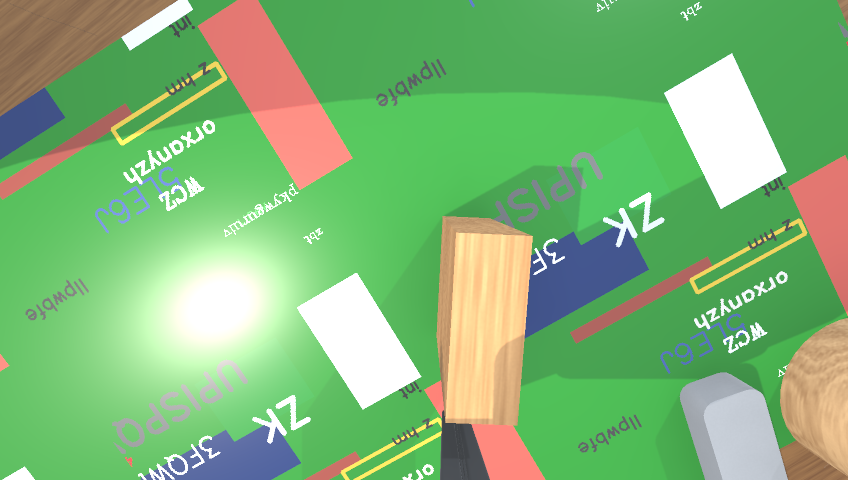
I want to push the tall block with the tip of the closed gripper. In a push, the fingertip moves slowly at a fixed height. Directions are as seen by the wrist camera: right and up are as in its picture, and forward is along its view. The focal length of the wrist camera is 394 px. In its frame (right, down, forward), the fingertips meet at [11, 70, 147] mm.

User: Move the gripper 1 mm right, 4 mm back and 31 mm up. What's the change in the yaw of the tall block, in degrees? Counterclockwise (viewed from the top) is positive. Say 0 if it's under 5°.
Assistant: 0

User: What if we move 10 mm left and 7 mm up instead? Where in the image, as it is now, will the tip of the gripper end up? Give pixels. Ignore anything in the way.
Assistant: [428, 406]
